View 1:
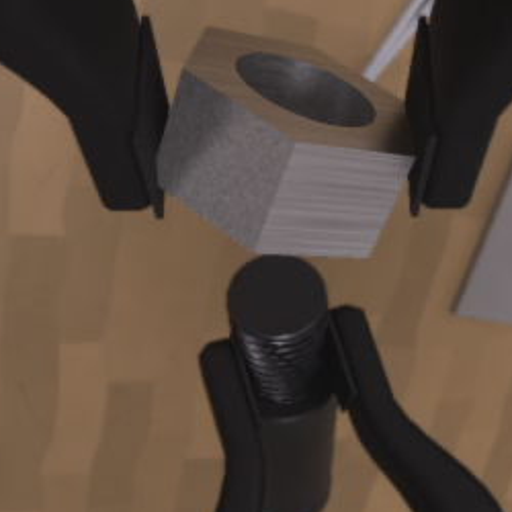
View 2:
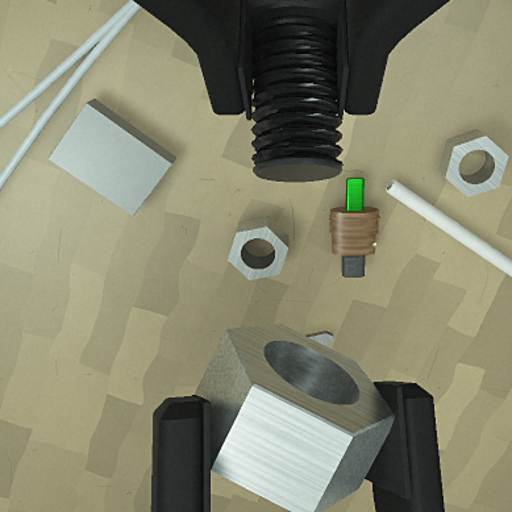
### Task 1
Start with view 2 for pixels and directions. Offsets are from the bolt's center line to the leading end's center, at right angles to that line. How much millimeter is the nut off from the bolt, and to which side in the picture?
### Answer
1.7 mm to the right
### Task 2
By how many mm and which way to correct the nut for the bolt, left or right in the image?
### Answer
1.7 mm left
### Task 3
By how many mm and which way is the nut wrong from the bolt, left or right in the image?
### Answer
1.7 mm right
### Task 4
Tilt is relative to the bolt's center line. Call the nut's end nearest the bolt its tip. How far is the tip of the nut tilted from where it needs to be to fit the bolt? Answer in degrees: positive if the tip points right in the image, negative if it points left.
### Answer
+27°
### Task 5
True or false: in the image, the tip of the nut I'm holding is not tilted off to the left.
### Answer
True
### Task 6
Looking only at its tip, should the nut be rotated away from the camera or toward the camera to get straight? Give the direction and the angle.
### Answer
Away from the camera, 18°
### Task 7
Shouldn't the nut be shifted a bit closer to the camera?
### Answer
No
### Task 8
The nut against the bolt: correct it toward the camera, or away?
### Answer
away
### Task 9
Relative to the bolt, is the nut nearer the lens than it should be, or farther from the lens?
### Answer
Nearer
